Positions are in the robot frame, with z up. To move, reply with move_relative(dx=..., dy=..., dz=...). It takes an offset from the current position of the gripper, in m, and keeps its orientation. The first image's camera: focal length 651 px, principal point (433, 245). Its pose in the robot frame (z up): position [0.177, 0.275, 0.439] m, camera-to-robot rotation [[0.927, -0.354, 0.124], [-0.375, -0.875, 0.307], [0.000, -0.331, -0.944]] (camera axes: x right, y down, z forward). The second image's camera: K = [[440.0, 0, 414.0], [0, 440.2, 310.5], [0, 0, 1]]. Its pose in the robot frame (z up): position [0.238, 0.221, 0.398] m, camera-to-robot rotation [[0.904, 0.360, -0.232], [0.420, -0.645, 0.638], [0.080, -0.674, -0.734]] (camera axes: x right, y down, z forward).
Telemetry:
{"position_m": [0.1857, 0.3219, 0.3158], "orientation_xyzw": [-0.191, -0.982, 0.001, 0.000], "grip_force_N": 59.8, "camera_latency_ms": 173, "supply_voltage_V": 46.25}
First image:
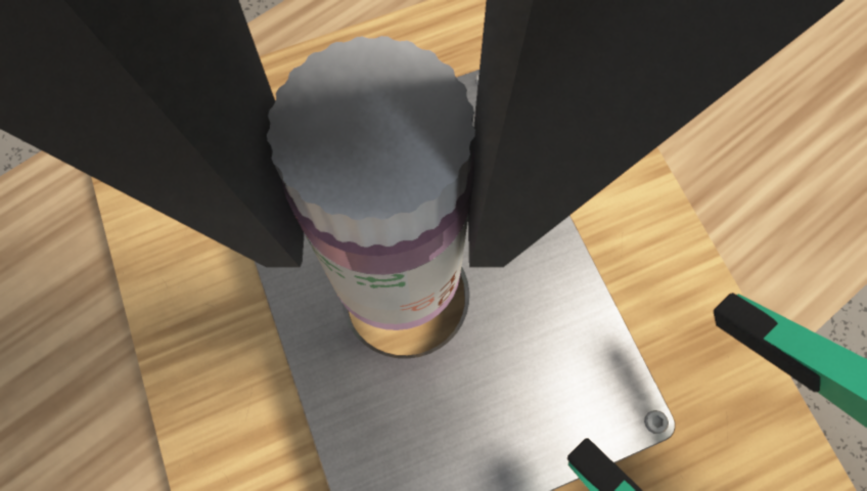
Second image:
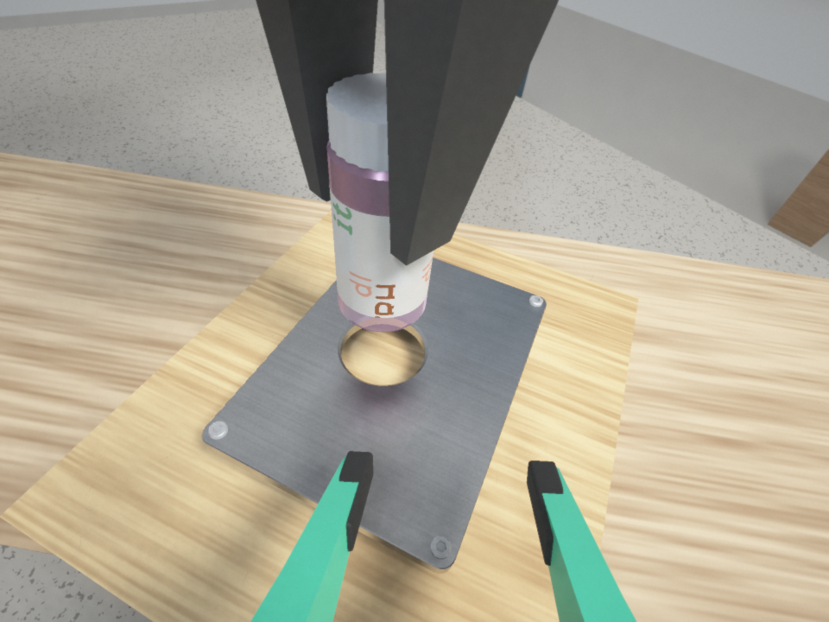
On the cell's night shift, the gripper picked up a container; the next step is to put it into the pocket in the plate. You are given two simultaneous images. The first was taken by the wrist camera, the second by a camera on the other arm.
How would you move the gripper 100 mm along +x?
move_relative(dx=0.1000, dy=0.0000, dz=0.0000)

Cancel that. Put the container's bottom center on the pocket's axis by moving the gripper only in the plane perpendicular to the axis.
move_relative(dx=0.0013, dy=0.0000, dz=0.0000)
